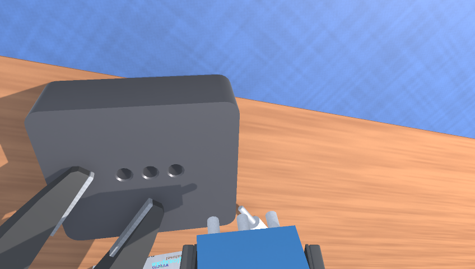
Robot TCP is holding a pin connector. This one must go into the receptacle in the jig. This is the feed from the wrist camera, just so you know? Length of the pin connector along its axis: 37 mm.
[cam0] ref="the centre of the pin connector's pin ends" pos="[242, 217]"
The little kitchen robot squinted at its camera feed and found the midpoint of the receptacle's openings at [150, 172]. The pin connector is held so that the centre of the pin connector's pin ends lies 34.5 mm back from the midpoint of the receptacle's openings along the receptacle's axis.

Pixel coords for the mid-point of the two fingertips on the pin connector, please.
[251, 252]

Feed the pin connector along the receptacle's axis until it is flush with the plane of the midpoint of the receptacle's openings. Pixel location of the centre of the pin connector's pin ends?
[230, 163]

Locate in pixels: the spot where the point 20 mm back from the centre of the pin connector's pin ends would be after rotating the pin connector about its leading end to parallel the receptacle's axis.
[251, 259]

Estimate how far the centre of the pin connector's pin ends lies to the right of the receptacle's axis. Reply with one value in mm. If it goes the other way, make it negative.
39

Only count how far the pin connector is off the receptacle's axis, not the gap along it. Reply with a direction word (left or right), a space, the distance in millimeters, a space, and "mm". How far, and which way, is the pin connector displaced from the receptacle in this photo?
right 39 mm

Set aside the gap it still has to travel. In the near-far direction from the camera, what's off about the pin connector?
It's too near the camera.

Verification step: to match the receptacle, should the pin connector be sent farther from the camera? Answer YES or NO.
YES

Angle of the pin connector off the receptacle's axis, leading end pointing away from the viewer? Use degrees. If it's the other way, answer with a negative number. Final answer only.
1

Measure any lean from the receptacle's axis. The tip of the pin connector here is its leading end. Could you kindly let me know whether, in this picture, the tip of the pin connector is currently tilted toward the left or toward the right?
The tip is tilted toward the right.

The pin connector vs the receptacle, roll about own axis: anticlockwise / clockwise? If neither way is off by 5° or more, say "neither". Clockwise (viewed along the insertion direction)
neither

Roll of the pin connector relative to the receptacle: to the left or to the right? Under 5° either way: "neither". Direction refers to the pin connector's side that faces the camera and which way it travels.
neither

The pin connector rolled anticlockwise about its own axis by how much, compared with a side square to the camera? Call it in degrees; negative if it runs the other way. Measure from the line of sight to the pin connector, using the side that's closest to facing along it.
-7
